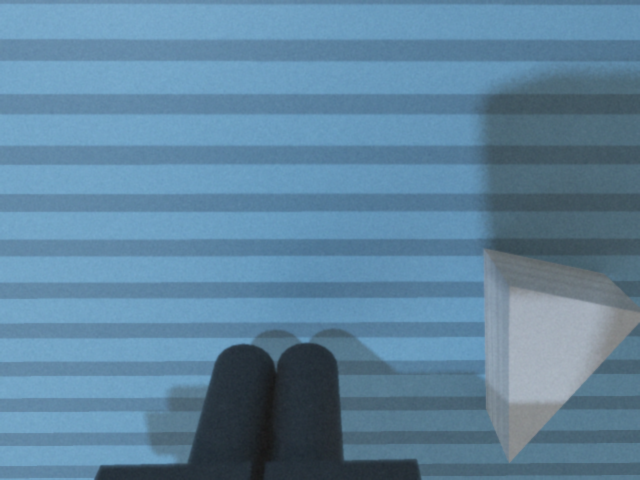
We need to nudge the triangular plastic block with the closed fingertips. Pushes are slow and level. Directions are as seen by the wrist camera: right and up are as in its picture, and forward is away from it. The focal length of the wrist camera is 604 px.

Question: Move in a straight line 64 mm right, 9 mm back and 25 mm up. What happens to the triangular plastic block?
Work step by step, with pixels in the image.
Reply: The push goes from [276, 372] to [575, 264].
In the image, it goes mostly right.
The center of mass is at [537, 334]. Projected to the push's height, it's at [545, 346].
The push's line passes above the center of mass.
Pushing right, above the center of mass, turns it clockwise.
Answer: It slides, and turns clockwise by about 60° (seen from above).

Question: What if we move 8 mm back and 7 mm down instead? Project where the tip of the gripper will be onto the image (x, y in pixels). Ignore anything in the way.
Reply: [274, 414]

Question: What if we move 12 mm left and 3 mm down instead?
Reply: [224, 383]
